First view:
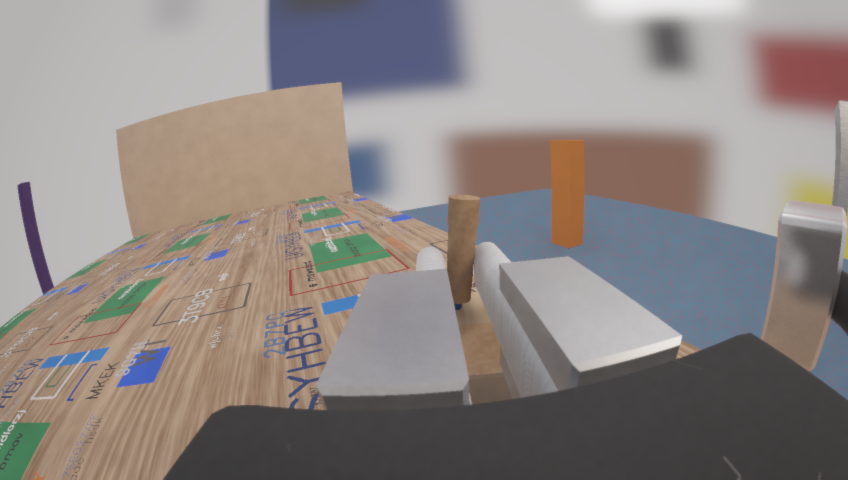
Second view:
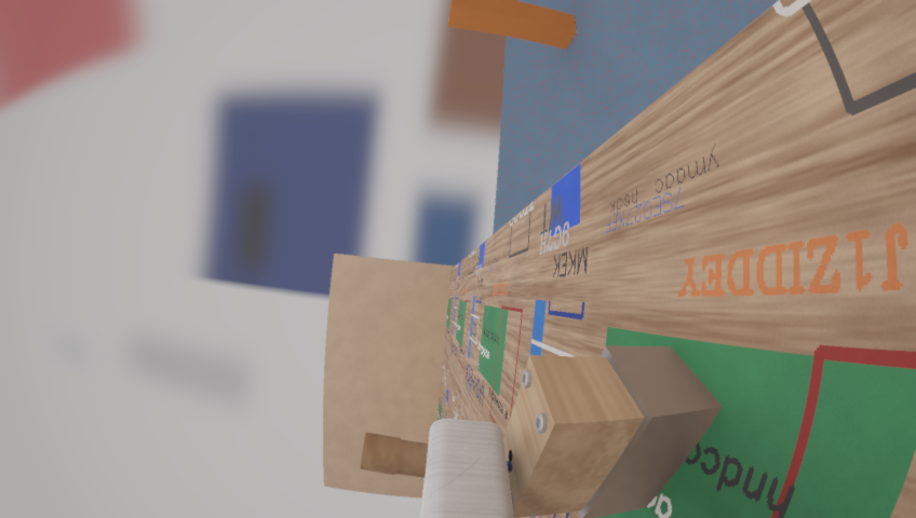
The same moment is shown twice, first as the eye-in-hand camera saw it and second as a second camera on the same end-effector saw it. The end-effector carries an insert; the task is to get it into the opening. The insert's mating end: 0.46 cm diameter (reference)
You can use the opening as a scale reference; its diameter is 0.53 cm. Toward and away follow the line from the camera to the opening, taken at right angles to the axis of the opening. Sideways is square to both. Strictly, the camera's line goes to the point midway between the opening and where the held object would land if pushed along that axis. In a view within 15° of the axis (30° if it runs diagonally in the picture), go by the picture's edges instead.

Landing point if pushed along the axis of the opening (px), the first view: [457, 309]
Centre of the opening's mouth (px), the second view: [510, 456]

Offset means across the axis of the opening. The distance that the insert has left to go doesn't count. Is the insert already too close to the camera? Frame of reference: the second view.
Yes

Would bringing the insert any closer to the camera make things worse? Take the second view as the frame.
Yes
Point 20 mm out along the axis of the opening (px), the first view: [453, 265]
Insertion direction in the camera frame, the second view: [0.99, 0.10, 0.10]

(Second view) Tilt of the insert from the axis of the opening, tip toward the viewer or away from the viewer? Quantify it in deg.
6° away

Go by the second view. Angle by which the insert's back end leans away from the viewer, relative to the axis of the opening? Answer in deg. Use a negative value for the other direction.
-6
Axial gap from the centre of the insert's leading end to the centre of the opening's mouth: 0.8 mm
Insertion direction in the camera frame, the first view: [0.09, 0.95, 0.30]
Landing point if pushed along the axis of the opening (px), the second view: [512, 467]
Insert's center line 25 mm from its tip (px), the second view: [440, 462]
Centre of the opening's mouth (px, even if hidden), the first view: [456, 304]

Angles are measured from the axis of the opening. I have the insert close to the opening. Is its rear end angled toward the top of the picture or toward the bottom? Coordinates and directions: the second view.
Top

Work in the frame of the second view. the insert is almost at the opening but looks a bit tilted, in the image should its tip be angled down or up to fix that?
its tip should be angled up.
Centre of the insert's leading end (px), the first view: [457, 308]
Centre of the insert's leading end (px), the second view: [510, 467]
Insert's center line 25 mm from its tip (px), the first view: [460, 256]
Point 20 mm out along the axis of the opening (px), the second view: [455, 455]
